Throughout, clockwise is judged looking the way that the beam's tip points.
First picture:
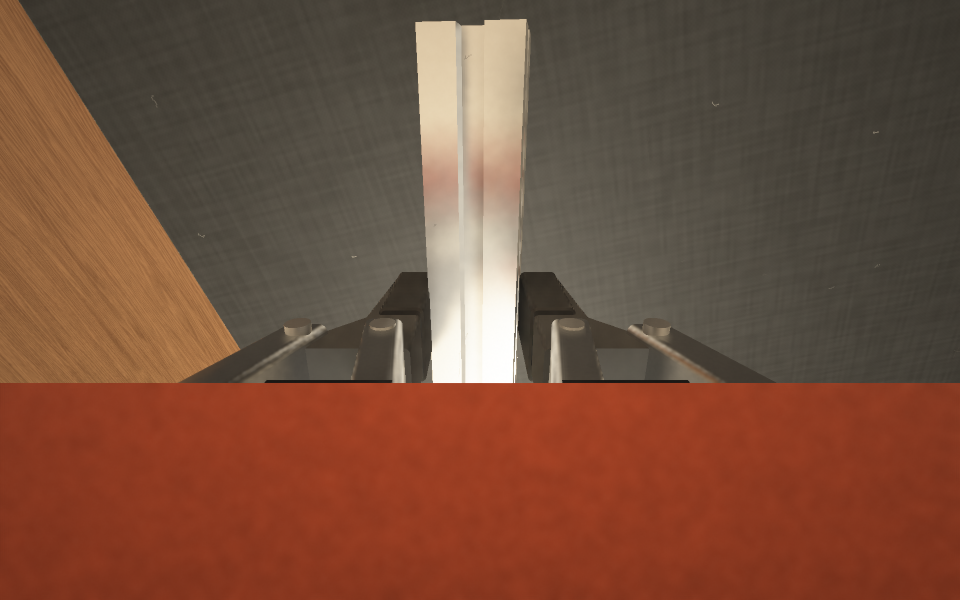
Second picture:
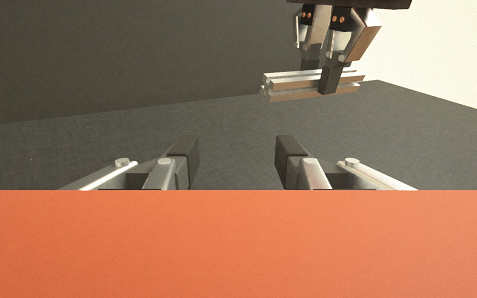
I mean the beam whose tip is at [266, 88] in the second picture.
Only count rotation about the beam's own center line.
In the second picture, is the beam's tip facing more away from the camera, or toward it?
Toward
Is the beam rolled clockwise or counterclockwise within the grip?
Counterclockwise
